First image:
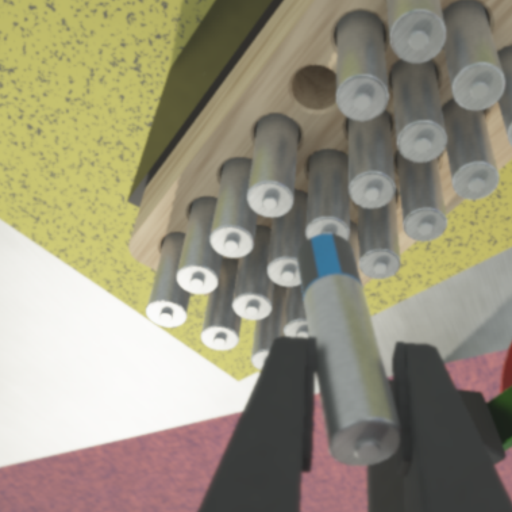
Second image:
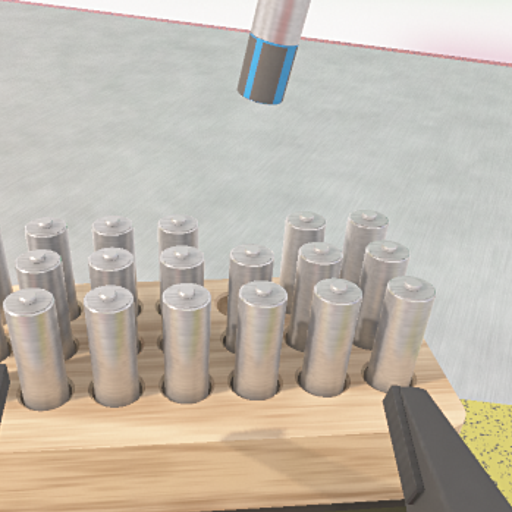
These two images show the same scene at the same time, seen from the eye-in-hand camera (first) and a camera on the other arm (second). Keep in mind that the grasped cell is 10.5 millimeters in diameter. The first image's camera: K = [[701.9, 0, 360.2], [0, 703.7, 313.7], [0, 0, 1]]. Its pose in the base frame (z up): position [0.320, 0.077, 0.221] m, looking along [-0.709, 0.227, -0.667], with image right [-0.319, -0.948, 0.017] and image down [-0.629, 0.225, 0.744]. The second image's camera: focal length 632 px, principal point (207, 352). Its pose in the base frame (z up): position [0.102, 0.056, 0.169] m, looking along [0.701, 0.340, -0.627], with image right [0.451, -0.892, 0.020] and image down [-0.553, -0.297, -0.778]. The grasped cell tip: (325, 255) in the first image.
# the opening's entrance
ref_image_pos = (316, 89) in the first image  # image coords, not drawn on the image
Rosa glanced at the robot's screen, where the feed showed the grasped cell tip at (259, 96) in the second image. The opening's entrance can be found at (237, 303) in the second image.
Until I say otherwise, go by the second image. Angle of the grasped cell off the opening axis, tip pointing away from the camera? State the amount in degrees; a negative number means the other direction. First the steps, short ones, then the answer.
If it were straight, the grasped cell would be seen about 73° from end-on
It's seen about 73° from end-on
Its rear end leans 73 - 73 = 0°
Answer: 0
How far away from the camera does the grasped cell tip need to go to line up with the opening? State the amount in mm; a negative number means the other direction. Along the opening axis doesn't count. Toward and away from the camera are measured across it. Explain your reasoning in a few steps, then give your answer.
The second image: tip at (259, 96), opening at (237, 303)
The first image: tip at (325, 255), opening at (316, 89)
Let g be the gap along the axis, d the offset away from the second image's camera, and s the offset to the right in the second image
s ≈ 2.0 mm
In the second image it looks 45.8 mm out along the axis: 0.83 g + 0.56 d = 45.8
In the first image it looks 29.0 mm out along the axis: 0.51 g - 0.6 d - 0.62 s = 29.0
Solving: g = 56.7 mm, d = -2.2 mm
Answer: 2.2
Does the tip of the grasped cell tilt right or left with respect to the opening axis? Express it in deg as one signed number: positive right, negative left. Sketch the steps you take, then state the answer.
Tip at (259, 96)
10 mm back along its center line: (271, 48)
If it were straight, that would be at (262, 47)
The difference has a component of 8.9 px right
At about 4.76 px/mm, that's 8.9 / 4.76 = 1.9 mm
Its rear end leans asin(1.9 / 10) = 11° that way, so its tip points left
Answer: -11
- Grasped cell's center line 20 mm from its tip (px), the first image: (340, 328)
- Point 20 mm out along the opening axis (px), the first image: (314, 138)
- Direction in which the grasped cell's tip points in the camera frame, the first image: [-0.17, -0.65, 0.74]
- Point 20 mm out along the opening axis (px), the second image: (241, 240)
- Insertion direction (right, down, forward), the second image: [-0.02, 0.78, 0.63]
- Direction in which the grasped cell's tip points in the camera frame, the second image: [-0.21, 0.74, 0.64]
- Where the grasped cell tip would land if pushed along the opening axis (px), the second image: (244, 308)
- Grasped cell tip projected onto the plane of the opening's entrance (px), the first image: (329, 90)
